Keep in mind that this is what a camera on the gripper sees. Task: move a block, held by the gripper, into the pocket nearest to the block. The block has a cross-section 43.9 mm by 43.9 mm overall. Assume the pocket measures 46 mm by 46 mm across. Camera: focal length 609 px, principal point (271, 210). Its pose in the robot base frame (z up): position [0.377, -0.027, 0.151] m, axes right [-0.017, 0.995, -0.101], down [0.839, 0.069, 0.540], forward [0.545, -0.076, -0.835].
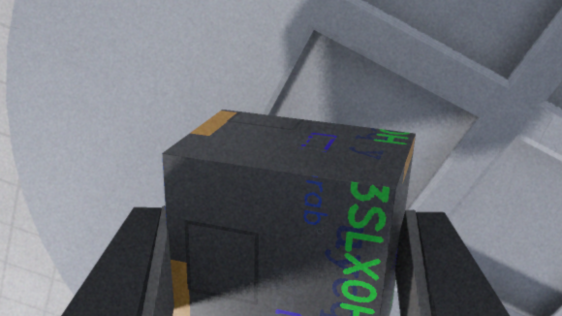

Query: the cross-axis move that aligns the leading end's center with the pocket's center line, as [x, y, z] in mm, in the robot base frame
[-5.7, 9.1, 0.0]
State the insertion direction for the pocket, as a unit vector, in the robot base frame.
[0.00, 0.00, -1.00]
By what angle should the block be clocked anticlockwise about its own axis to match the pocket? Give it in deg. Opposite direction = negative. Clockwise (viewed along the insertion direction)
-26
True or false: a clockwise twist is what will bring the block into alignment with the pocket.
True
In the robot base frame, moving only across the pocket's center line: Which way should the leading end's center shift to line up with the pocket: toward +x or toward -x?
-x
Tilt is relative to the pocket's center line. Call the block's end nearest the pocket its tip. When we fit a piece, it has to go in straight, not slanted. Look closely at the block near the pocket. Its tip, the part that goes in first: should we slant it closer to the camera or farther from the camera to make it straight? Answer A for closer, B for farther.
A
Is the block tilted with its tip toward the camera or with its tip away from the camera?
It's tilted 7° with its tip away from the camera.
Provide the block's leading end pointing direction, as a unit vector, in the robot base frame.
[0.11, 0.22, -0.97]
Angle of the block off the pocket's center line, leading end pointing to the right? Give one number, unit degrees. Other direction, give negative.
+12
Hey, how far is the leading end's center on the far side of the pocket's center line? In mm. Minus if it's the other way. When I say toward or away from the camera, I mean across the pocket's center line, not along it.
+5
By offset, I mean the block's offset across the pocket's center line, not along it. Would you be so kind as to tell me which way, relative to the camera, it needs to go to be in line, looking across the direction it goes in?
Toward the camera
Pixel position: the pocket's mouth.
(350, 151)
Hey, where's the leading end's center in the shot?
(309, 209)
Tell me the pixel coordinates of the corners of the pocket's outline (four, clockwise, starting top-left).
(313, 30), (479, 118), (379, 249), (233, 180)
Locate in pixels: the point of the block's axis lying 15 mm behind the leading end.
(291, 238)
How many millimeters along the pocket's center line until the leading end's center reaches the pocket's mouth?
20 mm
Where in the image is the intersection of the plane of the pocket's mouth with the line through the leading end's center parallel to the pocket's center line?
(313, 168)
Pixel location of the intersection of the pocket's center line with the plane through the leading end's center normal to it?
(350, 191)
